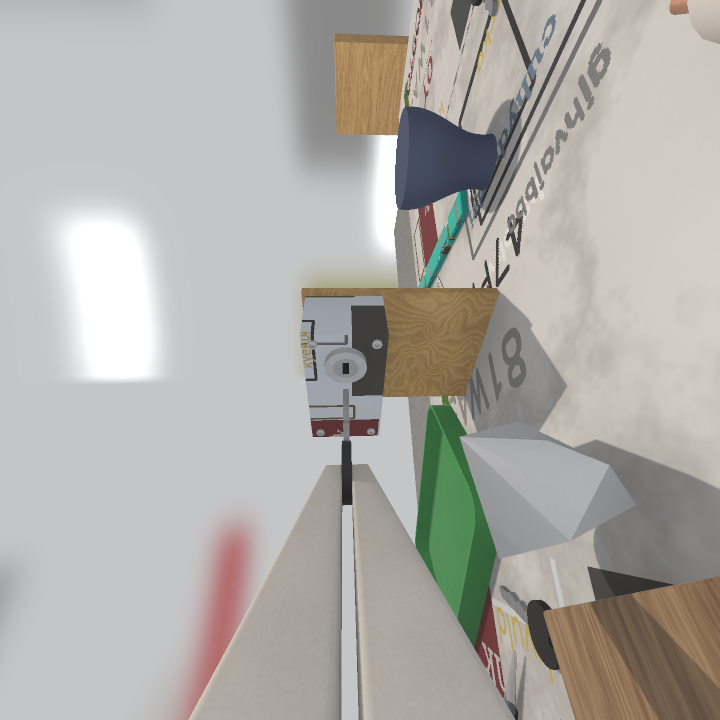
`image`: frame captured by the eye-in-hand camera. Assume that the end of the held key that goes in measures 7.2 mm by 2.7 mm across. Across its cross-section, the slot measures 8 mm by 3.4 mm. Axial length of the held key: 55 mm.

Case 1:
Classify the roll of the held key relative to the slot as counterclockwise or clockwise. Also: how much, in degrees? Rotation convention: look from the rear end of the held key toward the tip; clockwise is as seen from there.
0°
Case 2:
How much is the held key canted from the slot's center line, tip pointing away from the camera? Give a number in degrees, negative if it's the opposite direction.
0
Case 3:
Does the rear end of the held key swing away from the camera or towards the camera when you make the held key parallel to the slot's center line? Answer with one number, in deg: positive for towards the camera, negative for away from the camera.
0
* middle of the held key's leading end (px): (345, 390)
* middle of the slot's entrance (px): (345, 368)
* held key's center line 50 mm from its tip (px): (347, 488)
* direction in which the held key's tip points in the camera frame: [-0.04, -0.69, 0.73]
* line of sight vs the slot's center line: 44°
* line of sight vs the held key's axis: 47°
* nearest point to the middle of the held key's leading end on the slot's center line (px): (346, 390)
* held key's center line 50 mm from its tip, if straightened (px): (347, 488)
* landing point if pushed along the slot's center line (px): (345, 368)
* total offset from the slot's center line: 0.2 mm
